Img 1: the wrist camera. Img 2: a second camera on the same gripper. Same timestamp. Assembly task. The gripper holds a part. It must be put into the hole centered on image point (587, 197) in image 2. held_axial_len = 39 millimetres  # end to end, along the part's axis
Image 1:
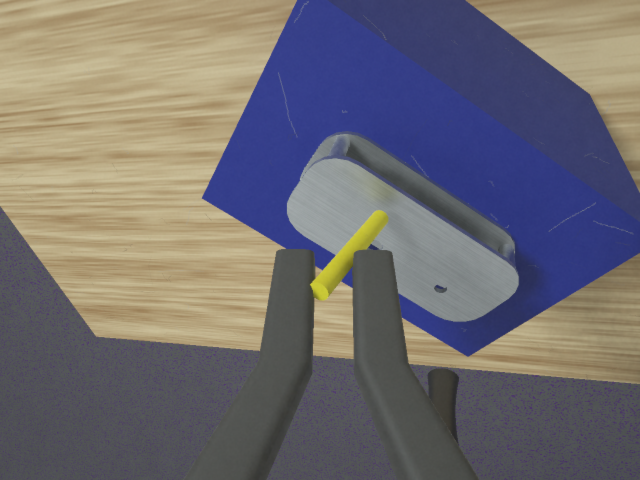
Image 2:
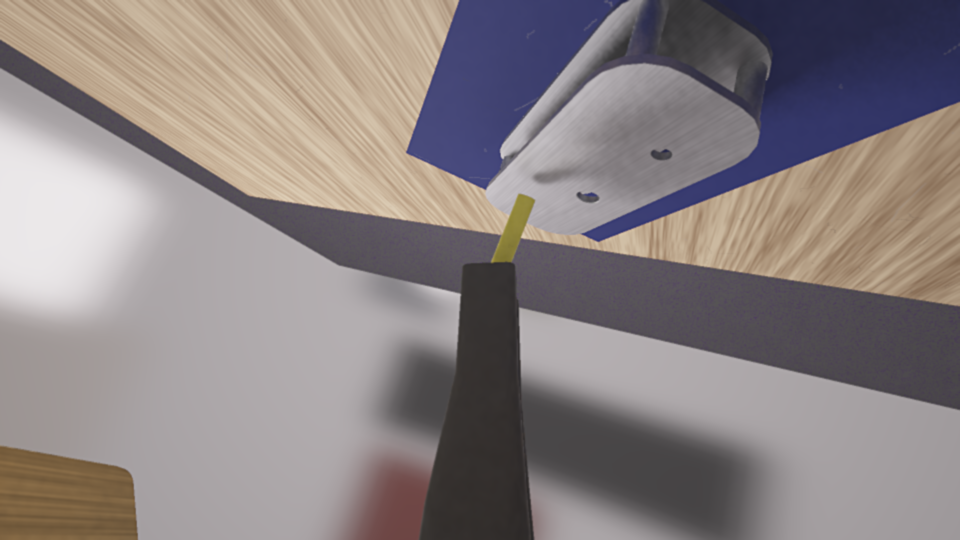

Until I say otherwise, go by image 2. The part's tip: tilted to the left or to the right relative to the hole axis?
Right
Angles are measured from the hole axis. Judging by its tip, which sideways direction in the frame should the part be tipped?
Left
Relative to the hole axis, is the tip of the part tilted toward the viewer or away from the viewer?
Toward
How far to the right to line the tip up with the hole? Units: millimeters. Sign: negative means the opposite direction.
15.8
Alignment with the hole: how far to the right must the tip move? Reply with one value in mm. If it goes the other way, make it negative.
15.8
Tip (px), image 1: (380, 218)
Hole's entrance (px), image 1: (373, 246)
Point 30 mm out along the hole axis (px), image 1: (356, 314)
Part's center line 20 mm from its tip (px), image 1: (352, 250)
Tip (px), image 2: (526, 197)
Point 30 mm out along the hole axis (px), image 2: (558, 301)
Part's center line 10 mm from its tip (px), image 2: (513, 231)
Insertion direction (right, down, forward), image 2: [0.31, -0.91, 0.26]
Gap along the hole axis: 4.5 mm
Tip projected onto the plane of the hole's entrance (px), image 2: (531, 183)
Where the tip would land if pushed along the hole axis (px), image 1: (382, 209)
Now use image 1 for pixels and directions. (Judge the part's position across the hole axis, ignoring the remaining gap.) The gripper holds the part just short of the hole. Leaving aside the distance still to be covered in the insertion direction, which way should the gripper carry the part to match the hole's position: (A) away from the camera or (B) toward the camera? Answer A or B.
A
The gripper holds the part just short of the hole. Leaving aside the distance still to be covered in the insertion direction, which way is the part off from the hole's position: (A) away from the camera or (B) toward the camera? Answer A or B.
B
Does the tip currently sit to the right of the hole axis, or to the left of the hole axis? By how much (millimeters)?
0.1 mm right
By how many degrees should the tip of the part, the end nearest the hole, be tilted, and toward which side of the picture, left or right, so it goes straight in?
15° to the left
